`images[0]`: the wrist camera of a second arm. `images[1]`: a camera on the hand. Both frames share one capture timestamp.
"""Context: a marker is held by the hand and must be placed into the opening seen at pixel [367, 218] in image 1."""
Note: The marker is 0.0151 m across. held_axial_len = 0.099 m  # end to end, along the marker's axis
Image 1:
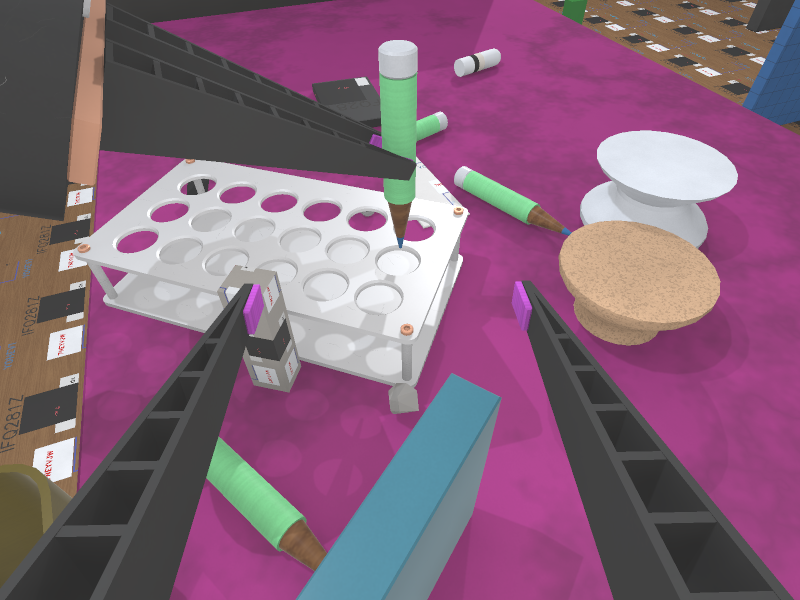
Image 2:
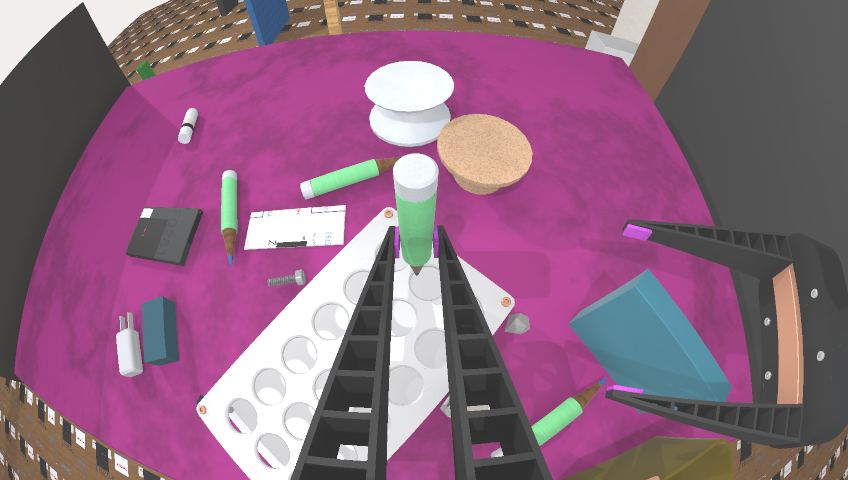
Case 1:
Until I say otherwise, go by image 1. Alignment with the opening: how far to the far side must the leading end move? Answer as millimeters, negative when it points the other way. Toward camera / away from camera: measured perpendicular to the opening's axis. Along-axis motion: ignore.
29.1
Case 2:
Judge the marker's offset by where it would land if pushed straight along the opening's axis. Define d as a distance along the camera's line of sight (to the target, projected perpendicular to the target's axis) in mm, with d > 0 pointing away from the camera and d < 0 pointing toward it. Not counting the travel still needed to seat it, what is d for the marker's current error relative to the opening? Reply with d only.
-29.1
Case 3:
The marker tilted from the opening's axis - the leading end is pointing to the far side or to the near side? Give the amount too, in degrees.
0°
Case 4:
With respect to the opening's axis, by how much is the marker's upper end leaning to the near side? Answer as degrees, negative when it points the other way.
0
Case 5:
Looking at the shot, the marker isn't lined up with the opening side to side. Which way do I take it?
Left
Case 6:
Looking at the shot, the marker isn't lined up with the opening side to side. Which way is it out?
Right
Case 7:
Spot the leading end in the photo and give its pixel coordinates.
(400, 247)
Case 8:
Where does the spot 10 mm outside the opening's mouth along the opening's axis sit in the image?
(366, 203)
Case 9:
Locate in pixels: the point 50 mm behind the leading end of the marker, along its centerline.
(399, 162)
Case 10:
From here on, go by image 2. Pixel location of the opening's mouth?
(362, 286)
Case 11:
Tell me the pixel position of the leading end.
(416, 274)
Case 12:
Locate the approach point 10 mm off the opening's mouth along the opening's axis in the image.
(359, 281)
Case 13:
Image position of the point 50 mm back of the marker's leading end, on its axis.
(416, 236)
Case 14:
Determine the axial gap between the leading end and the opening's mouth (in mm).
1.8 mm
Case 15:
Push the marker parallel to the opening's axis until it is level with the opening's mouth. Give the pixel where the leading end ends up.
(416, 275)
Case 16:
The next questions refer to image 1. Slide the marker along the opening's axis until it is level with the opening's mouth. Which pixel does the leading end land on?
(400, 249)
